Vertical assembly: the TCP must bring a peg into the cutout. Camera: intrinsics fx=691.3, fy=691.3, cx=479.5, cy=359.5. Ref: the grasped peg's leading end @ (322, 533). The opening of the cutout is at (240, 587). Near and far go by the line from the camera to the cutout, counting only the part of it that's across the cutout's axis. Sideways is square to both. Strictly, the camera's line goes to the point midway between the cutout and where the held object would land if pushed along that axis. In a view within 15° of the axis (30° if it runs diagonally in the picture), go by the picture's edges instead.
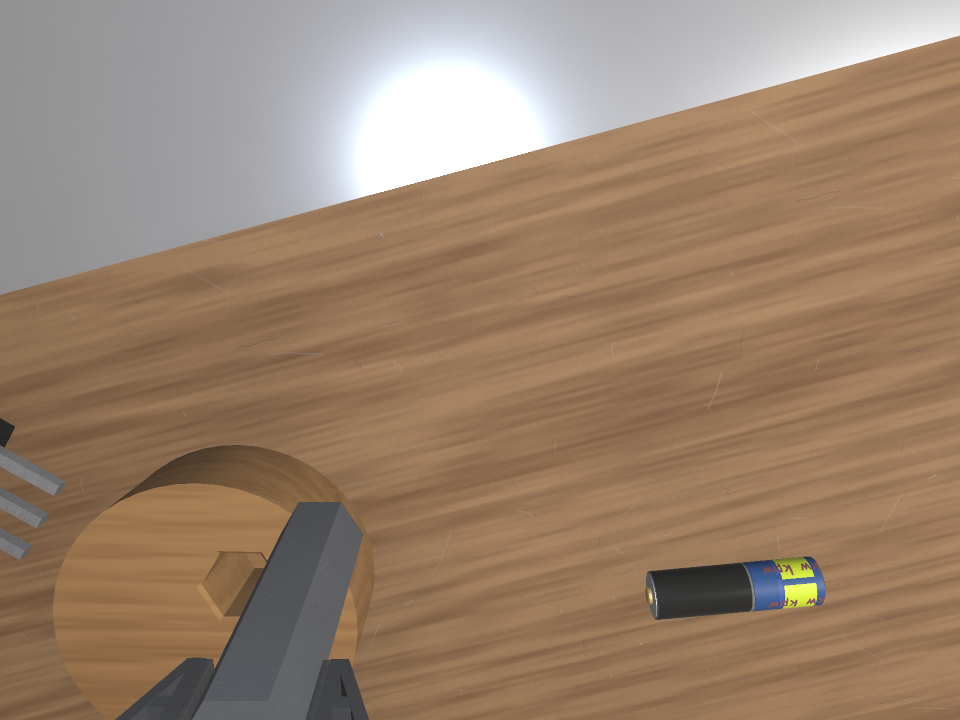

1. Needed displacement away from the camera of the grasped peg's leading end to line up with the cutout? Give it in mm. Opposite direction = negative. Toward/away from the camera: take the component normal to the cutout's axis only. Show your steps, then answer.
Tip at (322, 533), cutout at (240, 587)
Gap along the axis ≈ 7.2 mm
Pushed straight in, it lands at (328, 521)
Its miss has a component of 99.4 px nearer to the camera
Scale that way ≈ 3.48 px/mm
Offset = 99.4 / 3.48 = 28.6 mm
Final answer: 28.6
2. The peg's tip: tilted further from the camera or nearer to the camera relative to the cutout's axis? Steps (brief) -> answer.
Tip at (322, 533)
50 mm back along its center line: (264, 683)
If it were straight, that would be at (260, 656)
The difference has a component of 24.4 px further from the camera
At about 4.92 px/mm, that's 24.4 / 4.92 = 5.0 mm
Its tail end leans asin(5.0 / 50) = 6° that way, so its tip points nearer to the camera
Final answer: Nearer
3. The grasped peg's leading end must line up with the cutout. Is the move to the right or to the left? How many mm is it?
11.2 mm left
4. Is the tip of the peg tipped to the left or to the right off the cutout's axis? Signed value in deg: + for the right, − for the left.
-4
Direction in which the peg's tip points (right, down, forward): [-0.01, -0.31, 0.95]
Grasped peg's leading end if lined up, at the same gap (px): (231, 601)
